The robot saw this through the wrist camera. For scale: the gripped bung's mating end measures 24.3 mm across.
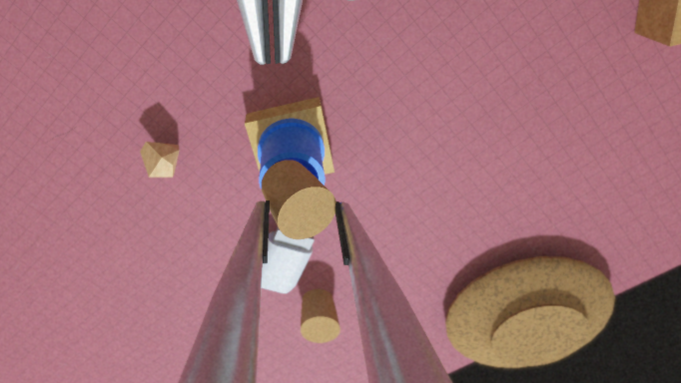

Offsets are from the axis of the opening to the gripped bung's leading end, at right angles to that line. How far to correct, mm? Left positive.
-4 mm
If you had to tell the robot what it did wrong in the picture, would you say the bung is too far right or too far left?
I'd say it's too far left.
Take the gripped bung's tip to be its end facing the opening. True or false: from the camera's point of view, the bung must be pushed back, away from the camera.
True
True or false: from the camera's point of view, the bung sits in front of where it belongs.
True
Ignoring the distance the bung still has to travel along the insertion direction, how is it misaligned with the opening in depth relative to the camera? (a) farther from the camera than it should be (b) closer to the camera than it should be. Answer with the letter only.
b
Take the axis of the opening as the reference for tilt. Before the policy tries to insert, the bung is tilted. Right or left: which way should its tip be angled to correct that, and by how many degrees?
Right, 21 degrees
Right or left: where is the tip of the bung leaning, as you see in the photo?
left
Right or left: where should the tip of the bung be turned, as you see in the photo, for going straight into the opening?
right
